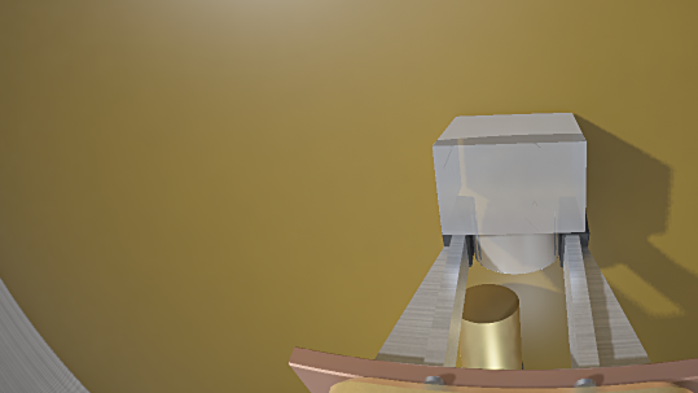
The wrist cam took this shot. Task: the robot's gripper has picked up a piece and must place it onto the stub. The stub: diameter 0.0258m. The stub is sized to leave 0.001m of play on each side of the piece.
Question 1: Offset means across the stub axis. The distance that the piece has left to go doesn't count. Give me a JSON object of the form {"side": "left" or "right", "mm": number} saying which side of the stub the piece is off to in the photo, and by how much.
{"side": "right", "mm": 13}
